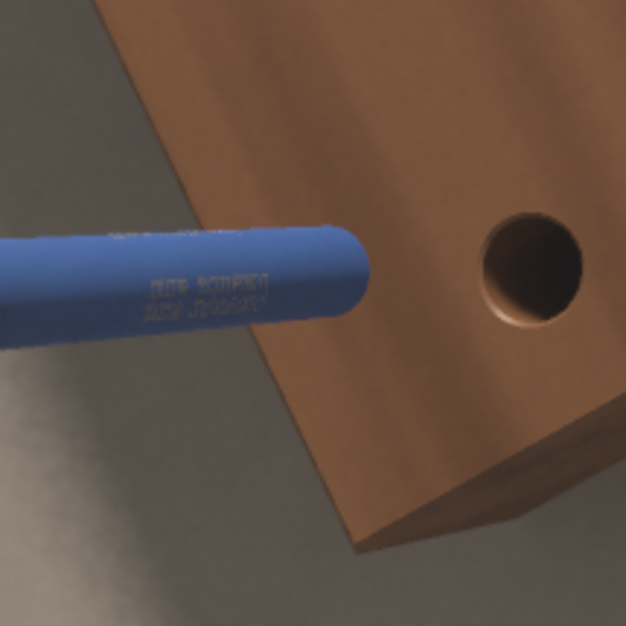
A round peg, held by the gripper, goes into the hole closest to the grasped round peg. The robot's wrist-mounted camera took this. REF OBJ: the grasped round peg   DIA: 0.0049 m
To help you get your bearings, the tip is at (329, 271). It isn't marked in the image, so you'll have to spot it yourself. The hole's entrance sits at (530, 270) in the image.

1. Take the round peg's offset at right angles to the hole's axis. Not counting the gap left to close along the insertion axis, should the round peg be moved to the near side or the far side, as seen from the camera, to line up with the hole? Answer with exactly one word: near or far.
near
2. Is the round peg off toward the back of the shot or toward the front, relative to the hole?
Toward the back
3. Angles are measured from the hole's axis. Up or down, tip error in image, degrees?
Up 2°
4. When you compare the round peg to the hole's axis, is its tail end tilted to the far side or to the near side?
Far side
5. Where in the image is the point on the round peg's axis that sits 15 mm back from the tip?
(159, 283)
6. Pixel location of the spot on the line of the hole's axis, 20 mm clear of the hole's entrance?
(373, 271)
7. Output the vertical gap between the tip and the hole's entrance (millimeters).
19.4
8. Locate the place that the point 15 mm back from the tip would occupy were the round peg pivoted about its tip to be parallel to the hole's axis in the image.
(176, 273)
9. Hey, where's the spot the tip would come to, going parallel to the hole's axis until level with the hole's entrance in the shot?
(485, 270)
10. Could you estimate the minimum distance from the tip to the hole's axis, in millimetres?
2.9
